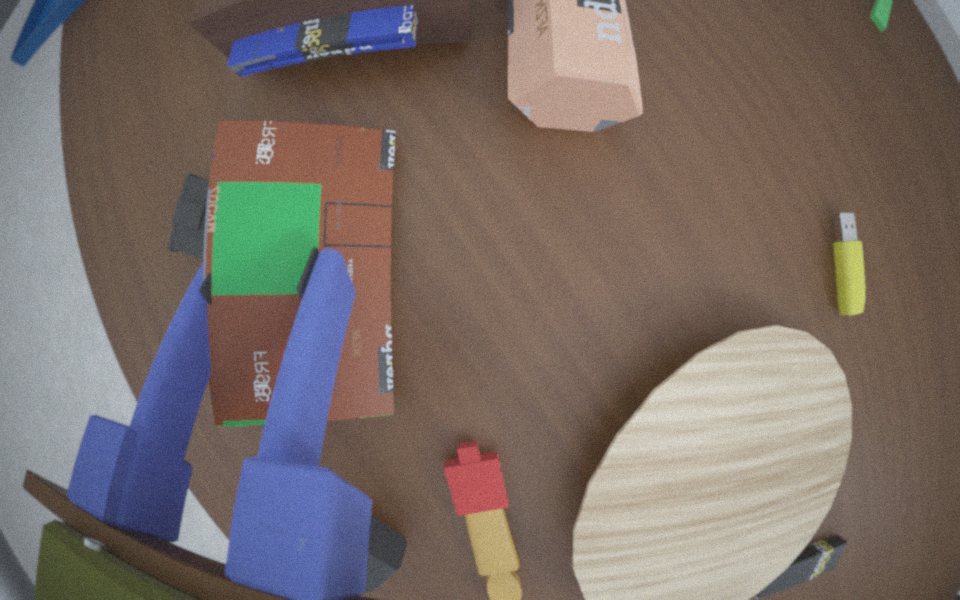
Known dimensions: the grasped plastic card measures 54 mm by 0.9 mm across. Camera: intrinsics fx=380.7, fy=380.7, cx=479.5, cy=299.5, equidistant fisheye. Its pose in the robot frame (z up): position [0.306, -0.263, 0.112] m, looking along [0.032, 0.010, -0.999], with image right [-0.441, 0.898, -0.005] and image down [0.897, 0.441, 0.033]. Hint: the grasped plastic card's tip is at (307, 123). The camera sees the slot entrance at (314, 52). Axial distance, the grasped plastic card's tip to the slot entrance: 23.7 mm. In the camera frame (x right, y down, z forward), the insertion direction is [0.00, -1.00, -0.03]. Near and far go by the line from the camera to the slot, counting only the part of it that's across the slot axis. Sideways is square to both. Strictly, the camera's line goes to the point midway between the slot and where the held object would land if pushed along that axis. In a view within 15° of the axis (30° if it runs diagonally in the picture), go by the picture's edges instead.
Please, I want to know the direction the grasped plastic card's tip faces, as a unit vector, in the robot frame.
[-0.90, -0.44, 0.00]
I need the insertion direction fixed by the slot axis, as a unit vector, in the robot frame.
[-0.90, -0.44, 0.00]
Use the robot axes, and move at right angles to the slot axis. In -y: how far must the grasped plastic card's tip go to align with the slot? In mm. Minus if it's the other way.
0.1
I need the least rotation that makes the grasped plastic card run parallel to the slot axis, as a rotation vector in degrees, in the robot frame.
[0, 0, 0]
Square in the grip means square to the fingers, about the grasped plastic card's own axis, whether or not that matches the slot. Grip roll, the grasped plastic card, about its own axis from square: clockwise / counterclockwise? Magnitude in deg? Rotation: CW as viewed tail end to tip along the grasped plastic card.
Clockwise, 27 degrees
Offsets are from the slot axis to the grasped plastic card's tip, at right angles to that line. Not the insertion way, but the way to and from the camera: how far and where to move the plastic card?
2.3 mm closer to the camera
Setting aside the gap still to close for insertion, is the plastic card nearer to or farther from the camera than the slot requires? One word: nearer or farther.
farther
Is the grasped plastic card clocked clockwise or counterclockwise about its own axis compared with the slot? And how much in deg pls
Clockwise, 28 degrees
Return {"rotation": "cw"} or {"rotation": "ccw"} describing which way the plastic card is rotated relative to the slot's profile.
{"rotation": "cw"}
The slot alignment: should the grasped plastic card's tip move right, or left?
Left
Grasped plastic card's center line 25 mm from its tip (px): (299, 205)
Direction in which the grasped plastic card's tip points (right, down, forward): [0.00, -1.00, -0.03]
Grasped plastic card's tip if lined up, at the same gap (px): (303, 119)
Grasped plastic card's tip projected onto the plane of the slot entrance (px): (317, 57)
